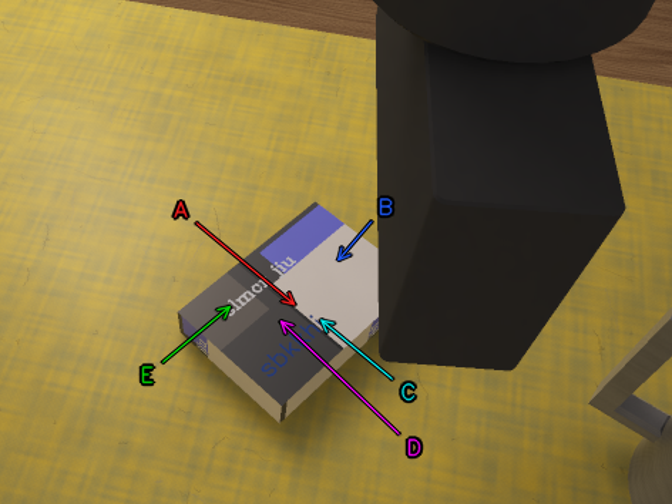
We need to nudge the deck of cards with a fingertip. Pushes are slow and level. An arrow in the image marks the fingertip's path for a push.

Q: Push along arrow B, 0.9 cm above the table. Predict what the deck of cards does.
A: It slides along with almost no turn.
